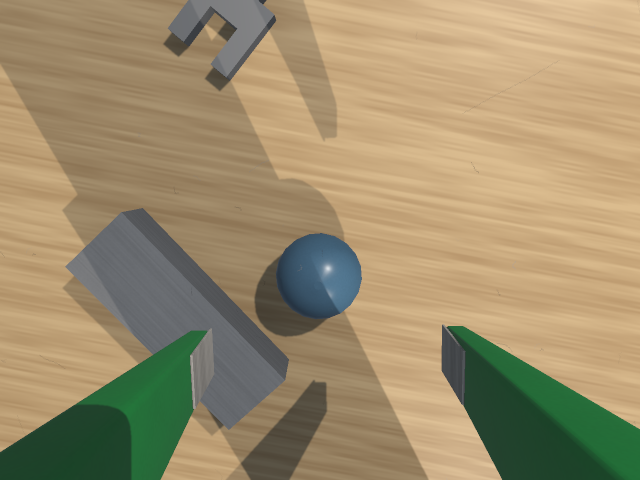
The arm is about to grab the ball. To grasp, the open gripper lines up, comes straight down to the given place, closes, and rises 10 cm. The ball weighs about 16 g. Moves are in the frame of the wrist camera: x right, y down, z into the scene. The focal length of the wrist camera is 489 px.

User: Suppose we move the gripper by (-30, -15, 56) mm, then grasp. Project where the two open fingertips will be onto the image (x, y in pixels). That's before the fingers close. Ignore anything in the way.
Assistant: (171, 285) and (337, 282)

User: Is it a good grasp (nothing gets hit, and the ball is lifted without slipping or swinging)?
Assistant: No.
